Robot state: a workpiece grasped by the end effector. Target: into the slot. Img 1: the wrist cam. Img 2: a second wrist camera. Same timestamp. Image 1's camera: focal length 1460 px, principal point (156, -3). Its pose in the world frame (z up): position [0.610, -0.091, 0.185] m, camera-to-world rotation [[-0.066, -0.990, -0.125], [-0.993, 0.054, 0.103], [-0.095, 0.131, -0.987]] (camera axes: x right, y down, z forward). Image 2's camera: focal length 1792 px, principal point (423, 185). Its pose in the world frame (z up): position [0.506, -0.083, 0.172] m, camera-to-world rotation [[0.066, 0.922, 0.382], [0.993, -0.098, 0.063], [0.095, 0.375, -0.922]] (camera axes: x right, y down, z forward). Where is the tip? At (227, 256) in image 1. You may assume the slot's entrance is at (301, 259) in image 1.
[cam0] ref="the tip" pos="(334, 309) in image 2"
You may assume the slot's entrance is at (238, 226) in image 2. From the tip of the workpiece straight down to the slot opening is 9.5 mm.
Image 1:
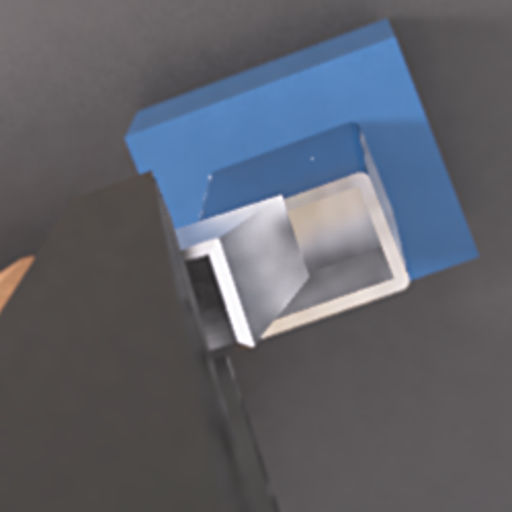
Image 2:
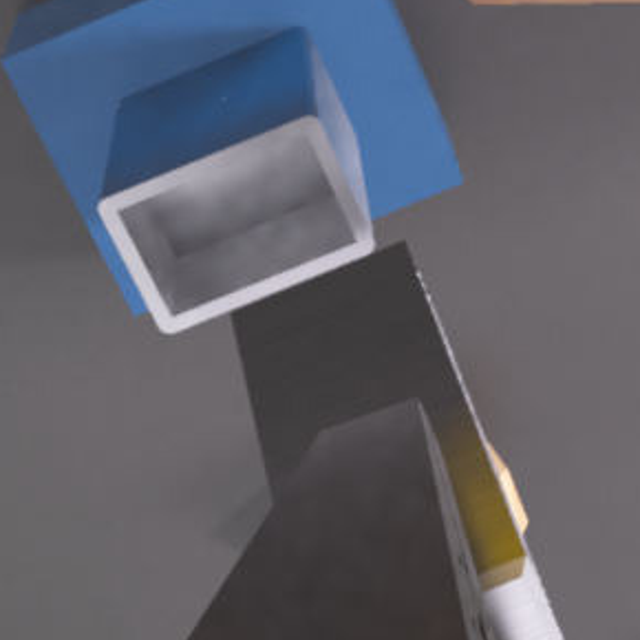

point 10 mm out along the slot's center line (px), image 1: (301, 291)
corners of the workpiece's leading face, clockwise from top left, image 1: (156, 243), (277, 204), (300, 270), (177, 308)
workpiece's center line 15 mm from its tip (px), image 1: (197, 279)
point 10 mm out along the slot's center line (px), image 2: (238, 279)
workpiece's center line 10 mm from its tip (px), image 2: (358, 389)
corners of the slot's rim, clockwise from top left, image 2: (116, 211), (306, 132), (357, 242), (171, 318)
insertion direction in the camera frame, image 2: [-0.10, -0.37, 0.92]
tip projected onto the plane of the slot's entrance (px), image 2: (328, 258)
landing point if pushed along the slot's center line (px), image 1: (231, 228)
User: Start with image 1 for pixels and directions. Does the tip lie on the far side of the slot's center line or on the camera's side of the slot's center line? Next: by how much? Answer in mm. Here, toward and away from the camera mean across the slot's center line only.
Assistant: camera's side, 3 mm
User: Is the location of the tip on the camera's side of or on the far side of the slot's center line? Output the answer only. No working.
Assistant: camera's side
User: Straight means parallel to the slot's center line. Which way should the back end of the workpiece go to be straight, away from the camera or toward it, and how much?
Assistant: Away from the camera, 9 degrees.
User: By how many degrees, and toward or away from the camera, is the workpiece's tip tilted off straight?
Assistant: 9 degrees, away from the camera.
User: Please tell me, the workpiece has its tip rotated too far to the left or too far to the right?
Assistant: Too far to the right.
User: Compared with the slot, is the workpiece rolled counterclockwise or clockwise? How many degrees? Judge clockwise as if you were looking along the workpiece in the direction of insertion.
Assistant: clockwise, 1 degree
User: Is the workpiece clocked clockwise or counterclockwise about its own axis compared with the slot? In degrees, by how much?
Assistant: clockwise, 1 degree
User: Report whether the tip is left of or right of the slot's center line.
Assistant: left
